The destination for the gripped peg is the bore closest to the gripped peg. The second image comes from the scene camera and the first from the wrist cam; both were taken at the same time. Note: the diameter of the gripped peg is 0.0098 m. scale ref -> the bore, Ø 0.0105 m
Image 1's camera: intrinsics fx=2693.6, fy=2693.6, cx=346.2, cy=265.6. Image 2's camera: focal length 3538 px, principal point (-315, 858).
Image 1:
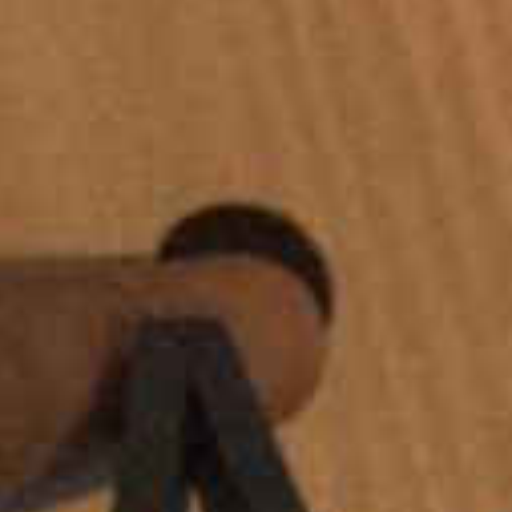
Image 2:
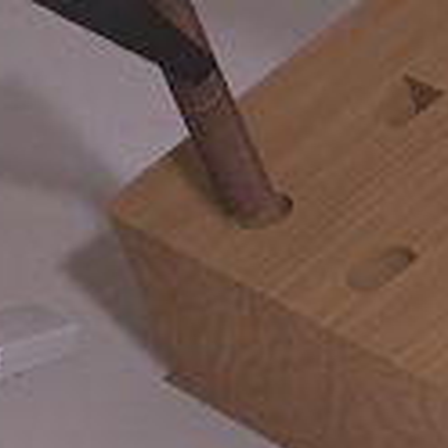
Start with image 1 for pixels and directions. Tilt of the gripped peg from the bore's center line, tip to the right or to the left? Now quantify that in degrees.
15° right

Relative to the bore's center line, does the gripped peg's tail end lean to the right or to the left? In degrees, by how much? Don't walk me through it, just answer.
15° left

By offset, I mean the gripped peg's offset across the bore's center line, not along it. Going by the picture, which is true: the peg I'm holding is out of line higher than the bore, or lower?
lower

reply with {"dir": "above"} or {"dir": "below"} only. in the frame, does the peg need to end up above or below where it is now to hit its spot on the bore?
{"dir": "above"}

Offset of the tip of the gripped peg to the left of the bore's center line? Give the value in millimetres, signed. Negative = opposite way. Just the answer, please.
-0.4
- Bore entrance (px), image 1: (232, 300)
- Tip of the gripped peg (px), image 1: (237, 345)
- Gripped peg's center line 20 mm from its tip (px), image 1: (108, 376)
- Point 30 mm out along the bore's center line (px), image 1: (203, 339)
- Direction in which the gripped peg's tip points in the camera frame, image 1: [0.26, -0.04, 0.97]
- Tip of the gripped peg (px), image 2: (248, 201)
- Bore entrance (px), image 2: (264, 210)
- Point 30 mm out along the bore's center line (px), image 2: (216, 82)
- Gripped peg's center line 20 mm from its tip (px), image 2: (207, 107)
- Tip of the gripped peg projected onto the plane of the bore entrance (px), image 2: (254, 216)
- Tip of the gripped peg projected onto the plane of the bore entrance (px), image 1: (240, 340)

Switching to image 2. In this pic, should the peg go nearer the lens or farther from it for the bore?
Farther

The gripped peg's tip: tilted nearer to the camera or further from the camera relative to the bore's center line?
Nearer
